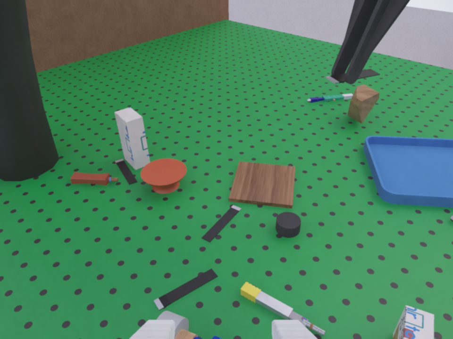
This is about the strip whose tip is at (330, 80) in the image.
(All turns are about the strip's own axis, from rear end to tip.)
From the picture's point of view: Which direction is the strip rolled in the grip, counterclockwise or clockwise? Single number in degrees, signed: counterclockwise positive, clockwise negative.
-9.4
